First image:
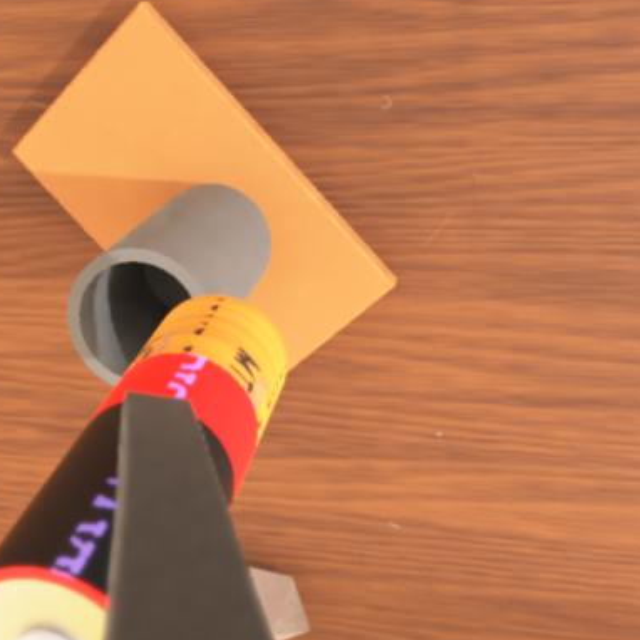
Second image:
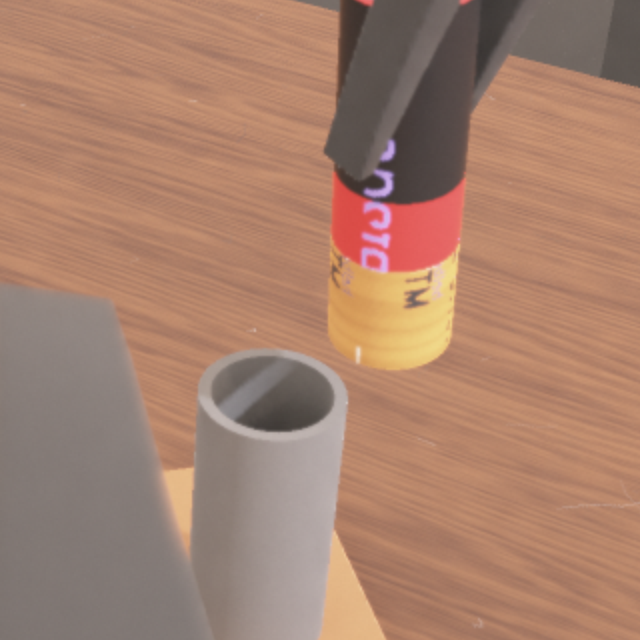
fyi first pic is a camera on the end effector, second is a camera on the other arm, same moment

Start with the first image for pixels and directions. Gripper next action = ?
Tilt the held battery's tail end 4.8° up in the image, pivoting on its tip. Move the held battery 19.7 mm left and 3.3 mm down in the image. Then push it straight in.
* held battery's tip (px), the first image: (220, 357)
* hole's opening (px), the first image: (138, 323)
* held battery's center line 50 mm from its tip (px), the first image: (115, 540)
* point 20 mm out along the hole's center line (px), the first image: (102, 362)
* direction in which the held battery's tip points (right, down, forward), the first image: [0.31, -0.48, 0.82]
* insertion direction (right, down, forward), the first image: [0.30, -0.41, 0.86]
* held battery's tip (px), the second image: (388, 331)
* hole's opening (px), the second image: (272, 393)
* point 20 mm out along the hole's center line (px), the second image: (279, 304)
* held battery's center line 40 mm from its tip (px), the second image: (401, 140)
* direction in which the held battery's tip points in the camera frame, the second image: [0.07, 0.78, 0.62]
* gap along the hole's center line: 20.3 mm
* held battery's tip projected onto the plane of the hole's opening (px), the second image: (377, 422)
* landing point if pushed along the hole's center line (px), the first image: (247, 316)
